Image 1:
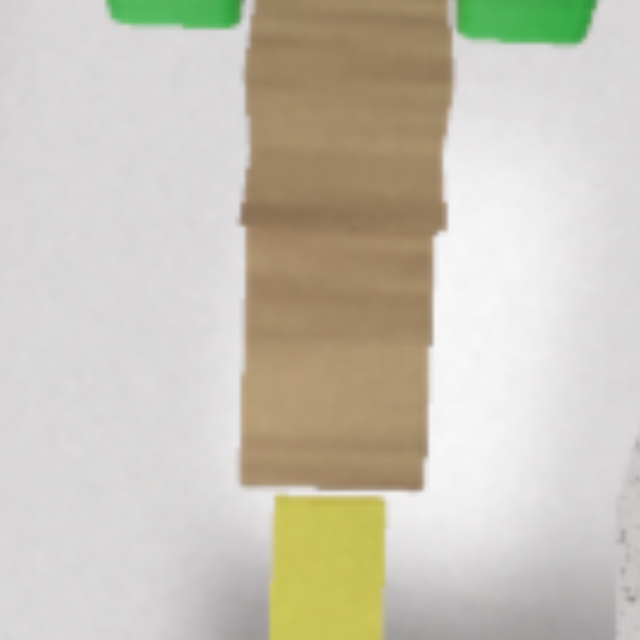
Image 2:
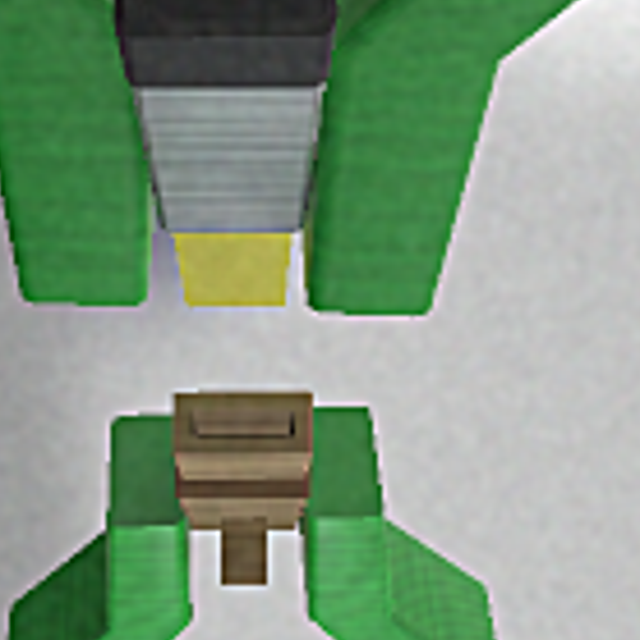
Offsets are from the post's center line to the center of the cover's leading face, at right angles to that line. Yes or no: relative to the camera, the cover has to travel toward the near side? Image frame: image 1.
No
